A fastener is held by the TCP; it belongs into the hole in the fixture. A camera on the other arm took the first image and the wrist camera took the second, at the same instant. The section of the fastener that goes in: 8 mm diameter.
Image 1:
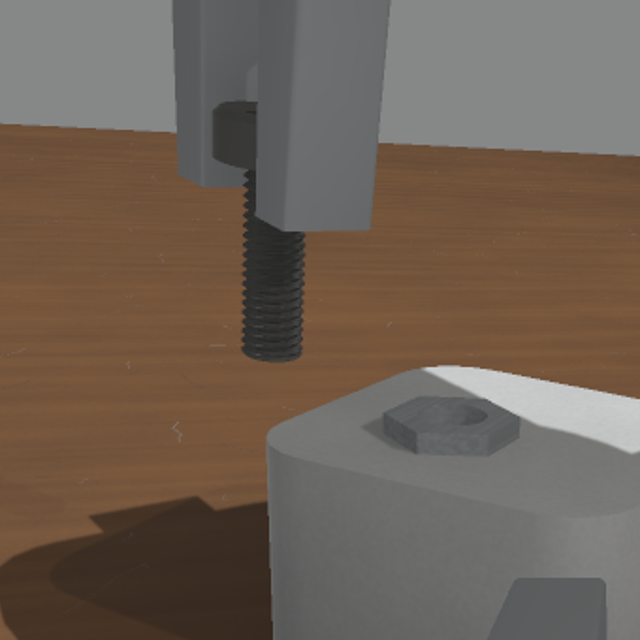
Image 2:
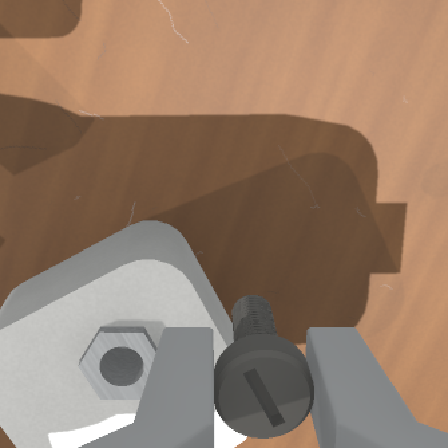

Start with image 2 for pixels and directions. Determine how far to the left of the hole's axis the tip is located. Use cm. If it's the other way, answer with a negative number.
-2.63
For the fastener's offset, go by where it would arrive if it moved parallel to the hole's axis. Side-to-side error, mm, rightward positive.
26.3 mm
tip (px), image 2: (251,312)
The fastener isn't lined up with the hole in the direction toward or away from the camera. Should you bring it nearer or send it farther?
Farther
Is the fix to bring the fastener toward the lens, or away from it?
Away from the lens, 10.7 mm.
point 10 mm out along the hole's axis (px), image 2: (118,391)
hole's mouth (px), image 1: (452,414)
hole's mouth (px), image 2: (121,366)
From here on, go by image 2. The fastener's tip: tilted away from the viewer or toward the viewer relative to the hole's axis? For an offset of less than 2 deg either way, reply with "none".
none
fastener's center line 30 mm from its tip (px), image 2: (263,392)
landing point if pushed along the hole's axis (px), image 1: (272,373)
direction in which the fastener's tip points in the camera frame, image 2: [0.00, -0.37, 0.93]
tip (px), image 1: (272,353)
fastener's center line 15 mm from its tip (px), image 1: (274,243)
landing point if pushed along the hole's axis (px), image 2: (250,307)
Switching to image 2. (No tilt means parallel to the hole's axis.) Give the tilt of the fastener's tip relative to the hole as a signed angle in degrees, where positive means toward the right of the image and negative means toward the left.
+3.8°
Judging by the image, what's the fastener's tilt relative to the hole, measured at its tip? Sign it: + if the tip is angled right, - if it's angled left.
3.8°
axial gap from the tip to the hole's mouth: 0.28 cm
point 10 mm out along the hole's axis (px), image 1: (454,338)
